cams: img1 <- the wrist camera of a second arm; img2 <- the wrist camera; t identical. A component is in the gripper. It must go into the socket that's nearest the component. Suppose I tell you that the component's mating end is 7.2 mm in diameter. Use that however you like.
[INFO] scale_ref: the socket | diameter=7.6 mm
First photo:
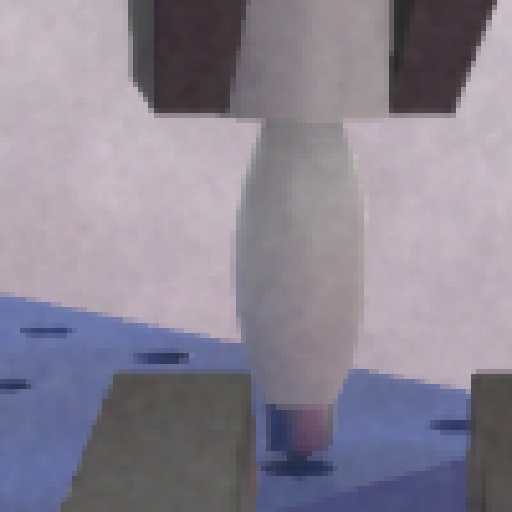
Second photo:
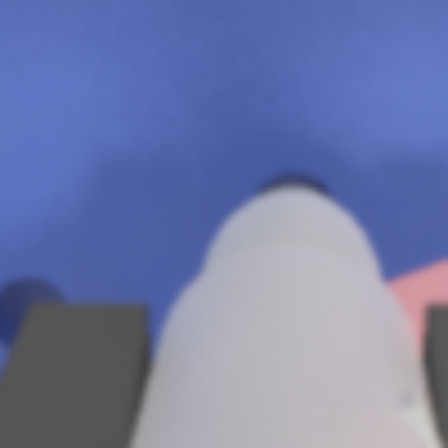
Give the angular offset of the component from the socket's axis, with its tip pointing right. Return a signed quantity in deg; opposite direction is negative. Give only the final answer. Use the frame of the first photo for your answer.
0.5
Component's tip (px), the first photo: (298, 447)
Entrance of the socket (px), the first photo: (298, 466)
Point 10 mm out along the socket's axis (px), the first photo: (300, 369)
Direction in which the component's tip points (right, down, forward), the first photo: [-0.01, 1.00, 0.06]
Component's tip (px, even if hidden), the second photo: (292, 221)
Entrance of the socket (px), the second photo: (292, 214)
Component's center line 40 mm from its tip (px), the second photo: (287, 407)
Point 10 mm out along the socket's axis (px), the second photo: (292, 248)
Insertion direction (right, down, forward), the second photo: [0.00, -0.20, 0.98]
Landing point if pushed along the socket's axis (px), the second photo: (292, 214)
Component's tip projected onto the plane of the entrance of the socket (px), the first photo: (298, 466)
